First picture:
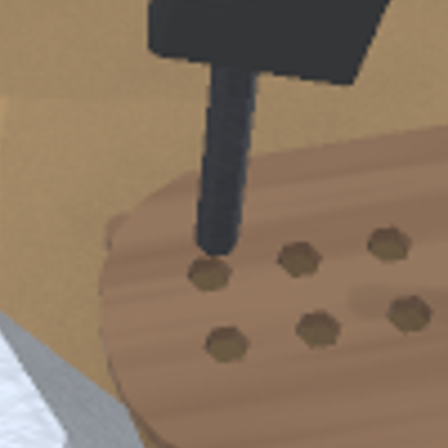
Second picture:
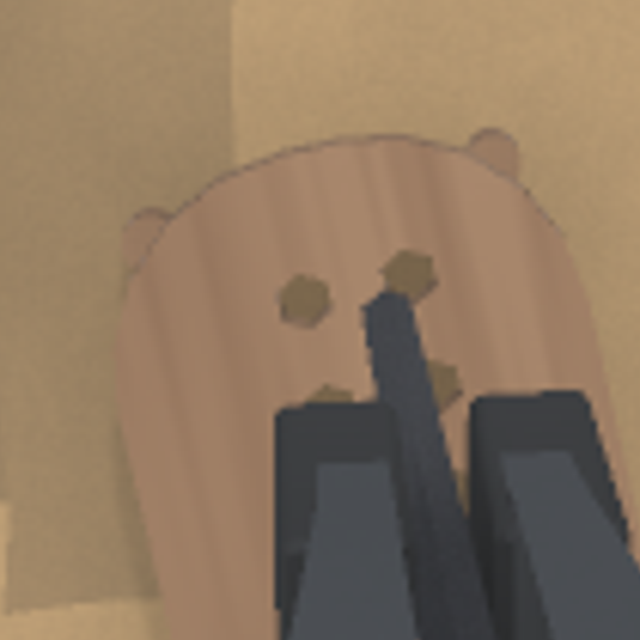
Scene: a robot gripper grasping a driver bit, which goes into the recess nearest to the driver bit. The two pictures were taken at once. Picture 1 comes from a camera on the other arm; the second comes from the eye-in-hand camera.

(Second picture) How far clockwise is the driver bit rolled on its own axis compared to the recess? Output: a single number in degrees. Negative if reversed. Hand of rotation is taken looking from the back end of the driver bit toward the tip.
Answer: 2
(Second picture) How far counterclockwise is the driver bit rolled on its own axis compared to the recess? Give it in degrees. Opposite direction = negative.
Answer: -2
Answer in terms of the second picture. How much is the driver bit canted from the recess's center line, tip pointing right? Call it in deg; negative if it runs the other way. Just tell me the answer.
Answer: -3
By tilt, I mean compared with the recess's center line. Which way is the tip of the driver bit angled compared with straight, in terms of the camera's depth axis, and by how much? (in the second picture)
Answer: Toward the camera, 2°
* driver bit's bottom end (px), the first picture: [216, 241]
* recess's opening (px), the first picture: [209, 273]
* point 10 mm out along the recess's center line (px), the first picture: [212, 220]
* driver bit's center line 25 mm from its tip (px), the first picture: [234, 81]
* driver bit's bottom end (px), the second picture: [387, 316]
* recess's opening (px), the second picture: [409, 277]
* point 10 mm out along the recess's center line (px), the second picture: [412, 313]
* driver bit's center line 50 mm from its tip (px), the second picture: [453, 624]
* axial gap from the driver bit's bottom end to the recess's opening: 9.0 mm
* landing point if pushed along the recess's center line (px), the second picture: [386, 283]
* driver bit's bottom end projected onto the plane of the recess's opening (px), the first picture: [213, 289]
